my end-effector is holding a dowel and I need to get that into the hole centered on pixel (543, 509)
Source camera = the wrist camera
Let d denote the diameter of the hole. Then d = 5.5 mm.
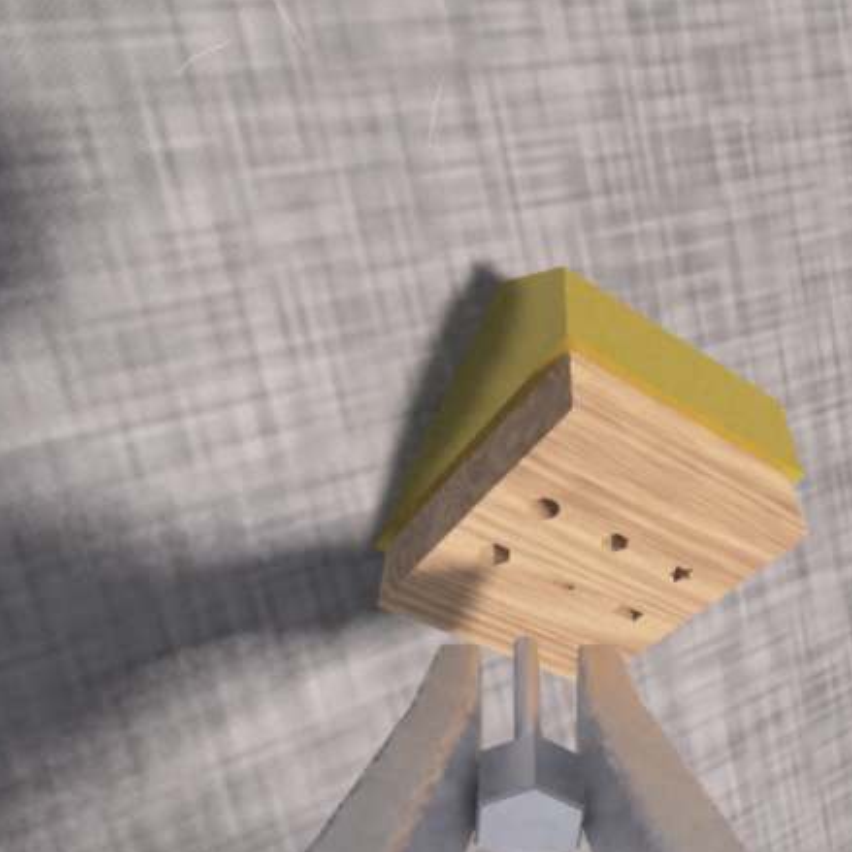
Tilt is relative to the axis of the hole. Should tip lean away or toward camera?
toward
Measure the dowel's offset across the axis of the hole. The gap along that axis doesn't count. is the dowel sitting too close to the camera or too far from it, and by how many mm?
too far from the camera, 9.6 mm
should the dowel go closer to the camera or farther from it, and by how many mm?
closer to the camera, 9.6 mm
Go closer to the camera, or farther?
Closer.
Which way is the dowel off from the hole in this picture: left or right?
left
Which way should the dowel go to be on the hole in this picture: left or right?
right
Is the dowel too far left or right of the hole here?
left
